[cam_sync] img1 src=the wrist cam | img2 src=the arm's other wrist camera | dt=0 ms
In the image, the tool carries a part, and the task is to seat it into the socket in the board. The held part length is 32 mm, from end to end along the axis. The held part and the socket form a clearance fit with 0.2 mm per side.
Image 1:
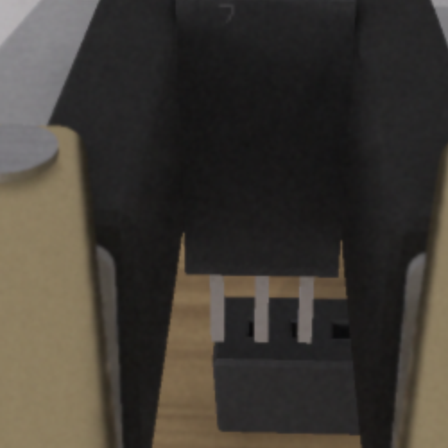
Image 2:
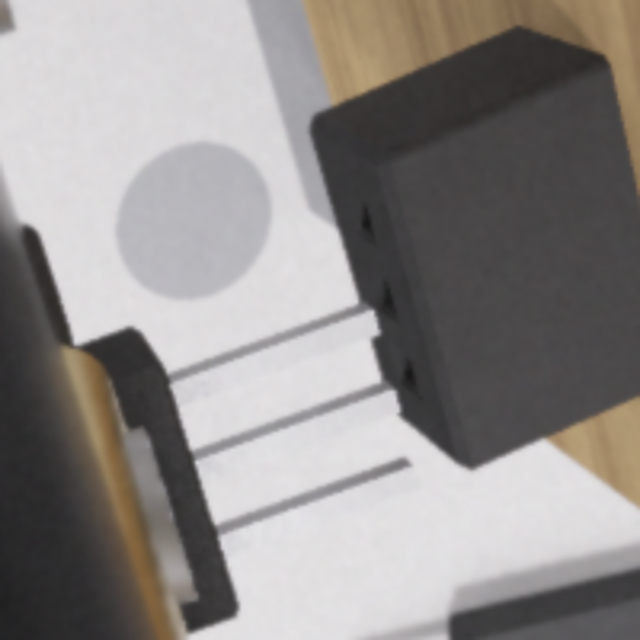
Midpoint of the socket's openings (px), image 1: (300, 328)
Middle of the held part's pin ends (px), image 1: (261, 336)
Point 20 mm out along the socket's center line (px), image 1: (300, 147)
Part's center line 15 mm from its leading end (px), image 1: (263, 190)
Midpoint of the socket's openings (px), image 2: (383, 296)
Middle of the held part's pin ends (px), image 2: (392, 396)
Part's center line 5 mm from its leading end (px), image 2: (272, 439)
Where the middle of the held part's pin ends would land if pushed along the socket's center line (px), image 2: (425, 381)
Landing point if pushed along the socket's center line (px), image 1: (261, 348)
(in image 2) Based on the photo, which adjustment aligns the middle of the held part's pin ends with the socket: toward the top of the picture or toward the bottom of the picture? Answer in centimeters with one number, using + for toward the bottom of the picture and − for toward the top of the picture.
-0.37
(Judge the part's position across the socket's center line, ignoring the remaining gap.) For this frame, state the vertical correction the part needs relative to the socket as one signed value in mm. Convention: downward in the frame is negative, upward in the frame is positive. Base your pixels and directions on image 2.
+3.7 mm
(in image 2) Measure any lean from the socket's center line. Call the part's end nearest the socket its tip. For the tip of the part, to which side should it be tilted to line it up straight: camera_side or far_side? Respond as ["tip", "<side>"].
["tip", "far_side"]
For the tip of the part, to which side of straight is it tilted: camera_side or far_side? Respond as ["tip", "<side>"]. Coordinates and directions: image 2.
["tip", "camera_side"]
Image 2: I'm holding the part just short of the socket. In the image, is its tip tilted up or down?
Down
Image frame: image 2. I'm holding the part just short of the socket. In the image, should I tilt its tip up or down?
Up
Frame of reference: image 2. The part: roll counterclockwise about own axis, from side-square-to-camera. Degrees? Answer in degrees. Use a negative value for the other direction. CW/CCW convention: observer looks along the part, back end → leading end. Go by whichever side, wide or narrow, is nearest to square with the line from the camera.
-27.0
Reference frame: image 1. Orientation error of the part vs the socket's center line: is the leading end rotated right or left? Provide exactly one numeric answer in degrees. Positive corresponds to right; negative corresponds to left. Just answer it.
-1.8
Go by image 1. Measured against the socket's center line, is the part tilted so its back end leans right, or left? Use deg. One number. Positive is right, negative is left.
1.8
